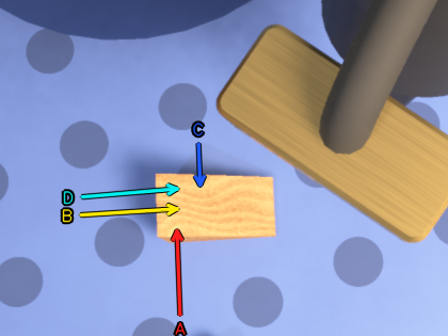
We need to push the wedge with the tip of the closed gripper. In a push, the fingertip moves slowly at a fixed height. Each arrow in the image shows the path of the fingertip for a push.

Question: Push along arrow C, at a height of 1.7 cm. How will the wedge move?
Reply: It slides along with almost no turn.
